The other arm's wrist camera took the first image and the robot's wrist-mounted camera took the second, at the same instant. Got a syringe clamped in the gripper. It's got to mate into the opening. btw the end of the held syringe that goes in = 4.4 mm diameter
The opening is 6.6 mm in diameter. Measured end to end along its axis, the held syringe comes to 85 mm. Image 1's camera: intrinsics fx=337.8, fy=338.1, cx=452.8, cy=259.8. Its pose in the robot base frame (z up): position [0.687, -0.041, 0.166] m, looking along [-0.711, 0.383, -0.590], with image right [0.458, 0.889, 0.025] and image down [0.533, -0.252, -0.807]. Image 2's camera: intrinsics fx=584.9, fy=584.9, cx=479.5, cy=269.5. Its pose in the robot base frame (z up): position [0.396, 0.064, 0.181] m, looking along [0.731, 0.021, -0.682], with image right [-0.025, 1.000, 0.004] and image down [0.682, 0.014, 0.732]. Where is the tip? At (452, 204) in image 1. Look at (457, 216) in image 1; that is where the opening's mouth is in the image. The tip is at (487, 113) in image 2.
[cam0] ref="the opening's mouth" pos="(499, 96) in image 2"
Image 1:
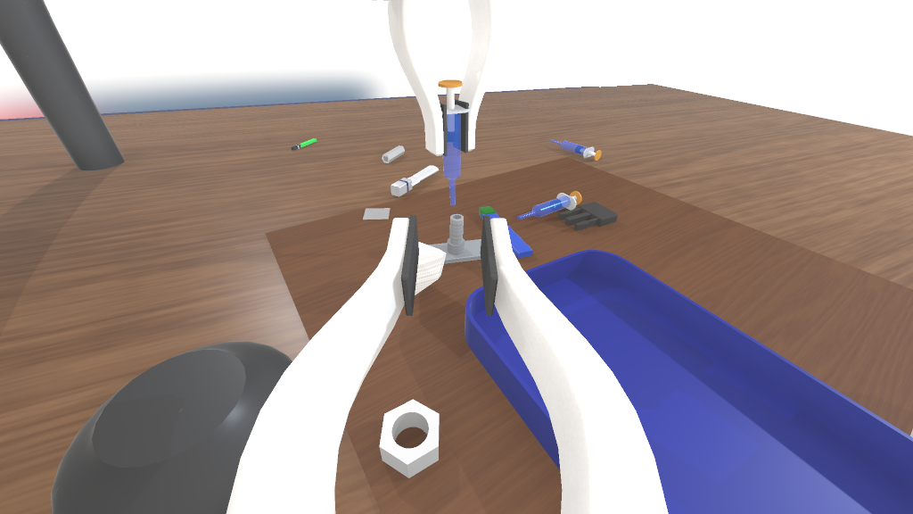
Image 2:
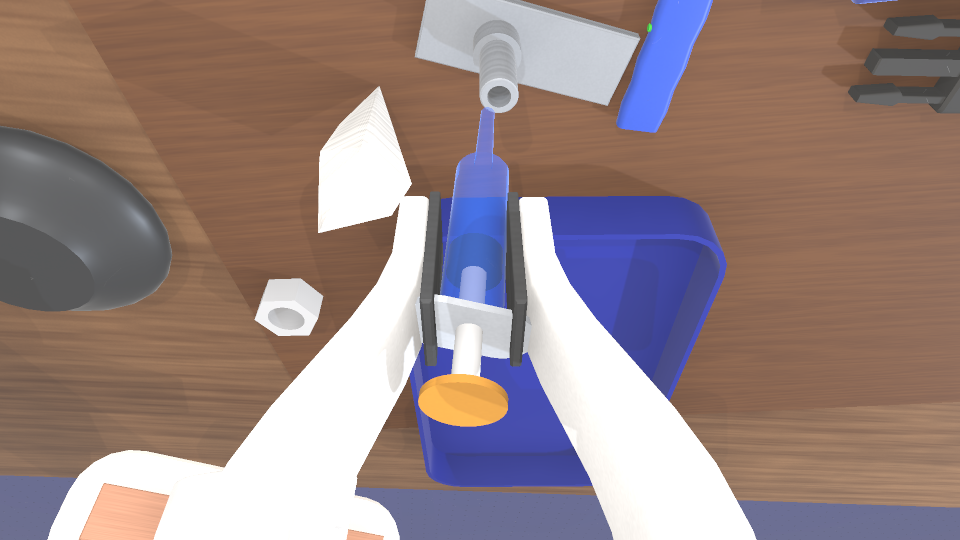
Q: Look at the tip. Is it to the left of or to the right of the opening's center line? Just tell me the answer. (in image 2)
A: Left
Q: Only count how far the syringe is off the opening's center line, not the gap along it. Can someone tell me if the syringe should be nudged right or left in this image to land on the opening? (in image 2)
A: It should be nudged right.
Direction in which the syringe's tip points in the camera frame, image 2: [0.06, -0.75, 0.66]
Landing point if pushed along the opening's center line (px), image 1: (452, 216)
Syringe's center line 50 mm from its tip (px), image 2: (475, 252)
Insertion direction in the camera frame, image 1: [-0.02, 0.81, 0.59]
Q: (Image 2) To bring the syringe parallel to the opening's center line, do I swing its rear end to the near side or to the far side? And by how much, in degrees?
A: Near side, 1°
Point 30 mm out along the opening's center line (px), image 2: (502, 162)
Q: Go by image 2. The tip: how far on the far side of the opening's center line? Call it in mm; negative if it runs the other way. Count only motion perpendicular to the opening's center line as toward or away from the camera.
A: -1.8
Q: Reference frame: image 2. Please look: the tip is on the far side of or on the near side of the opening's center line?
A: Near side
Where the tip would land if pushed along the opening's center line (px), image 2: (487, 91)
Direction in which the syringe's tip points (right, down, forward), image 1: [0.02, 0.78, 0.63]
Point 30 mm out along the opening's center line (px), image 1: (458, 180)
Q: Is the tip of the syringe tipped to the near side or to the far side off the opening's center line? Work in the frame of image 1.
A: Far side
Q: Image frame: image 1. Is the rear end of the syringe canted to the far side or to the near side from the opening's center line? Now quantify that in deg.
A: Near side, 3°
